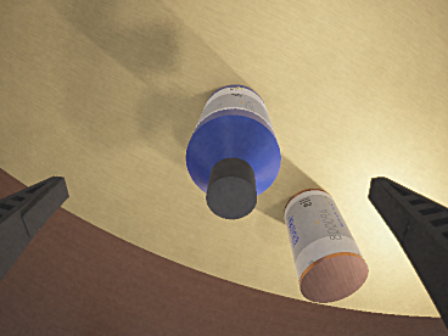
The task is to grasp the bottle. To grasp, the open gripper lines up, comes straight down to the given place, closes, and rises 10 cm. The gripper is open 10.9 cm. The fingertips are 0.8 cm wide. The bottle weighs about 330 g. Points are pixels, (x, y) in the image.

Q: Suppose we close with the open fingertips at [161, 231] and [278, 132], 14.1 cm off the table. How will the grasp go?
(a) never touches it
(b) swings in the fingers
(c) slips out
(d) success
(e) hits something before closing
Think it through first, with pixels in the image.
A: Way in: clear.
The fingers overlap it by 2.8 cm from their tips.
Width at the pads: 3.0 cm
Once gripped, the pads press on it about 20° from head-on.
Weight: about 330 g
Center of mass: [234, 137], 0.2 cm horizontally from the middle of where it's gripped
The pads can hold that.
Answer: d
